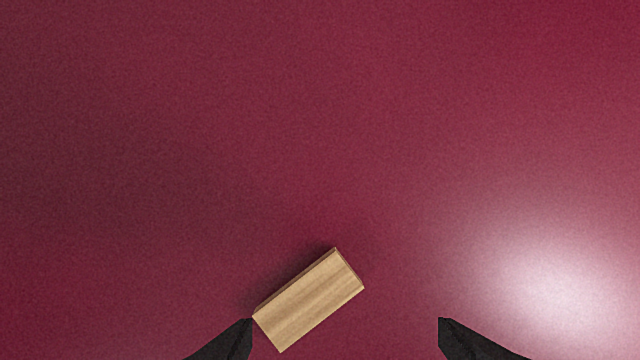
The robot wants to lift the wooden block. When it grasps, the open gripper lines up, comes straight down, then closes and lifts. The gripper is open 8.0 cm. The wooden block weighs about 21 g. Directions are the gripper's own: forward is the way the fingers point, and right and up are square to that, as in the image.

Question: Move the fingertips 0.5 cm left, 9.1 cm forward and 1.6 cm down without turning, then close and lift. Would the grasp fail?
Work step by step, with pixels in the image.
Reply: Open fingertips: [271, 297] and [386, 297]
Their height above the table: 0.5 cm
Way in: a finger hits the wooden block at [266, 312].
Answer: Yes.

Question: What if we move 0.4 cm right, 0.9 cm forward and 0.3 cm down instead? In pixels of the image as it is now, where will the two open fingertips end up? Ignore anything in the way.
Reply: [265, 330] and [439, 329]

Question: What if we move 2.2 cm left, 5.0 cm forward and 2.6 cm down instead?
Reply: [231, 339] and [370, 339]

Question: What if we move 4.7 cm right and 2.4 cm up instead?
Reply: [361, 275] and [546, 274]

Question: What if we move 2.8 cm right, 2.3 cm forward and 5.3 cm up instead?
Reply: [316, 205] and [477, 204]

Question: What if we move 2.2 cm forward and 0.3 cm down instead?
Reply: [261, 318] and [423, 317]

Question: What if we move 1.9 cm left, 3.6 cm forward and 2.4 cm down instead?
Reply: [231, 347] and [380, 346]
